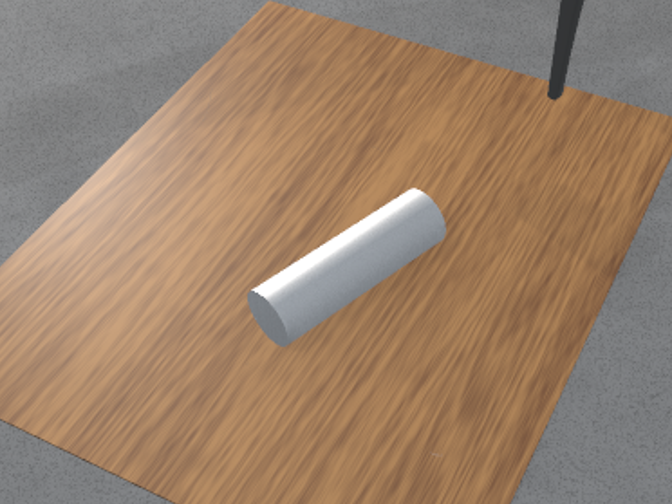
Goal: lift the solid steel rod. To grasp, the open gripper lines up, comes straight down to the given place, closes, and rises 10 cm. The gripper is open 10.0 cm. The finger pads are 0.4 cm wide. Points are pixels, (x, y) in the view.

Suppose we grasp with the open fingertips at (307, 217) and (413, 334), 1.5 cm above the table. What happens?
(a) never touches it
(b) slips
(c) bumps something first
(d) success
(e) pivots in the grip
d
